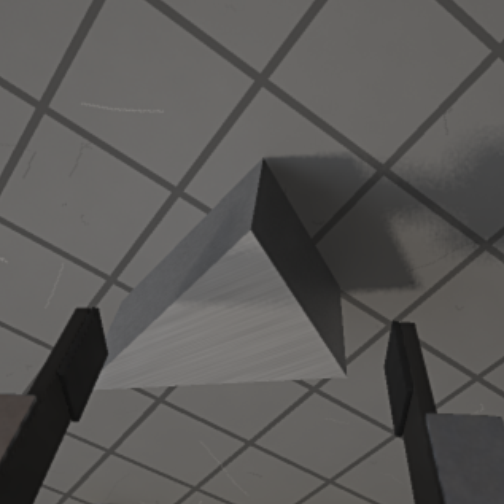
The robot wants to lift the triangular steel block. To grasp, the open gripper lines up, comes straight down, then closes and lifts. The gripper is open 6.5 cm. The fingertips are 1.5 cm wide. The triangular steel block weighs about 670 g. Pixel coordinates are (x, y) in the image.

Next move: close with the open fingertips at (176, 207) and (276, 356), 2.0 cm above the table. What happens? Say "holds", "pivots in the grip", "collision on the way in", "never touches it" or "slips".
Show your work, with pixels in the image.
Way in: clear.
The fingers overlap it by 2.0 cm from their tips.
Width at the pads: 4.3 cm
Once gripped, the pads press on it about 20° from head-on.
Weight: about 670 g
Center of mass: (231, 291), 0.0 cm horizontally from the middle of where it's gripped
The pads can hold that.
Answer: holds
